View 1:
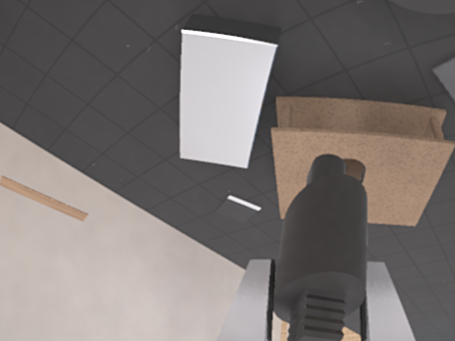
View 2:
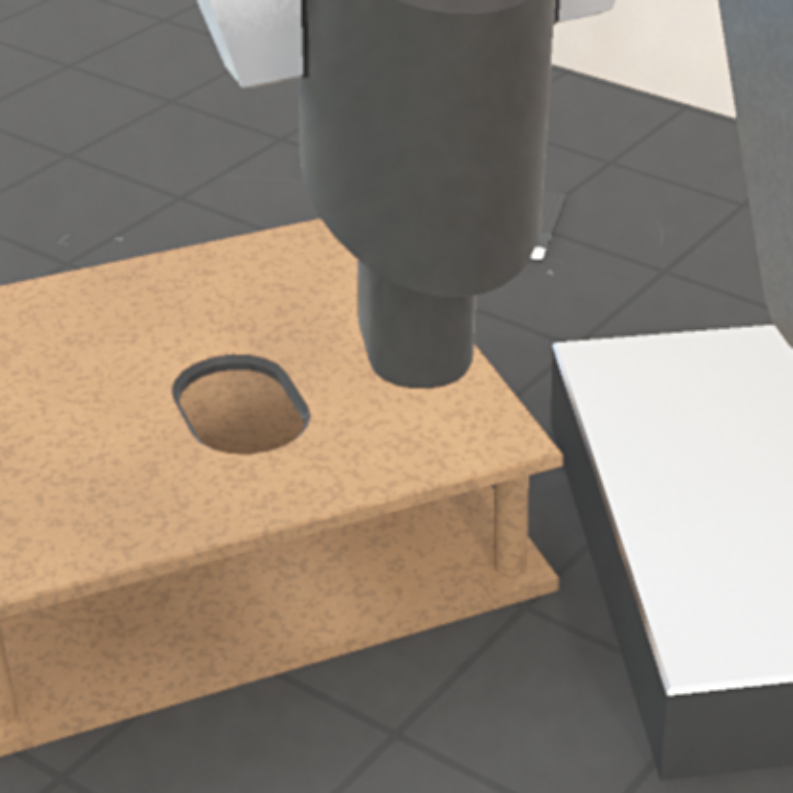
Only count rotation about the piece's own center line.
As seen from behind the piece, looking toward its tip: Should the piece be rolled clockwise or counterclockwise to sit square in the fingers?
counterclockwise

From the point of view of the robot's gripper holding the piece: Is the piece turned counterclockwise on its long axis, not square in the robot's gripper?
no

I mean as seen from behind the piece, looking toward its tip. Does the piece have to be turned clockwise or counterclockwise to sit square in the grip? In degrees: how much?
12.5° counterclockwise
